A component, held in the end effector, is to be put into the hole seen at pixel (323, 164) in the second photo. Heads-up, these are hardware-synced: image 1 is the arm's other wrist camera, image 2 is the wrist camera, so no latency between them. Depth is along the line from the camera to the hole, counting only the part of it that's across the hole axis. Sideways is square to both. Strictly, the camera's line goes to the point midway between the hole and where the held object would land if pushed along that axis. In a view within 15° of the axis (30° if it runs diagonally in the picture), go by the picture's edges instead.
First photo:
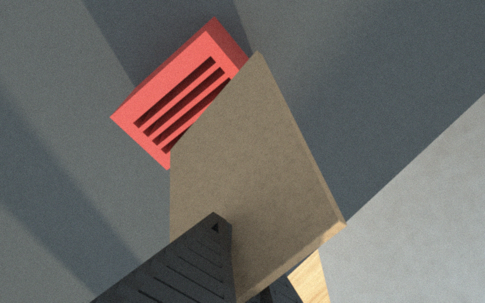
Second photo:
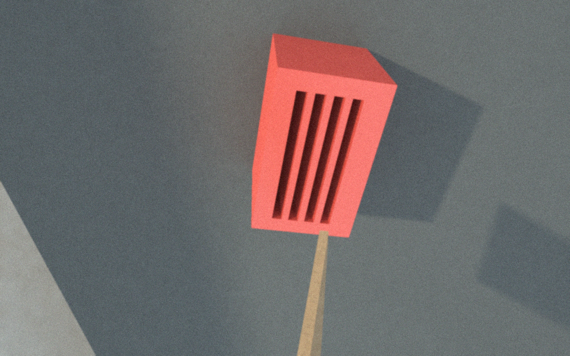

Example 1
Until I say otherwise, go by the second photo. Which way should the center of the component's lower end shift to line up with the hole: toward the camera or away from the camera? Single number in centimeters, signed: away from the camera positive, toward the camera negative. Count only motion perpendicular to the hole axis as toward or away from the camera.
-2.66
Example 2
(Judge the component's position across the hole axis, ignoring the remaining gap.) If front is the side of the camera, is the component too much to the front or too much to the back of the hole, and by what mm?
Too much to the back, 26.6 mm.
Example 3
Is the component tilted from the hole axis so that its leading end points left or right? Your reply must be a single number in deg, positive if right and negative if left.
13
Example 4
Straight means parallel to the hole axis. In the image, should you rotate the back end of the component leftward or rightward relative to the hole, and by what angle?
Rightward, 13°
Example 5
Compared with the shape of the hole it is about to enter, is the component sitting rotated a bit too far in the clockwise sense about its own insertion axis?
No
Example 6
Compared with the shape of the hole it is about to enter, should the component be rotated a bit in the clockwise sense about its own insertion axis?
Yes
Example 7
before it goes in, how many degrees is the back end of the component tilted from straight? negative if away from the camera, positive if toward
+4°
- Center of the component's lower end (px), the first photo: (212, 105)
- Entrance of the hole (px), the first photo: (182, 103)
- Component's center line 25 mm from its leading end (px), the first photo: (218, 138)
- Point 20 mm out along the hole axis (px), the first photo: (175, 117)
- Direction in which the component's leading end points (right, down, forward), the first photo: [-0.15, -0.61, 0.78]
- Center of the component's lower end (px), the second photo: (320, 295)
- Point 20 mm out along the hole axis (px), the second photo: (329, 190)
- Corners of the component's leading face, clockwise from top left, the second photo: (319, 229), (328, 230), (321, 349), (313, 348)
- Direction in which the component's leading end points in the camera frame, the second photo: [0.18, -0.51, 0.84]
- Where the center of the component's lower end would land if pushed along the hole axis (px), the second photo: (307, 217)
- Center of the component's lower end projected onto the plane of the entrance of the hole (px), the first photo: (220, 74)
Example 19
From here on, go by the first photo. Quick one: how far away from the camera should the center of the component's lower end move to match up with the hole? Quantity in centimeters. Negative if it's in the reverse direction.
2.51
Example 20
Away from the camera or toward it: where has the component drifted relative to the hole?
Toward it
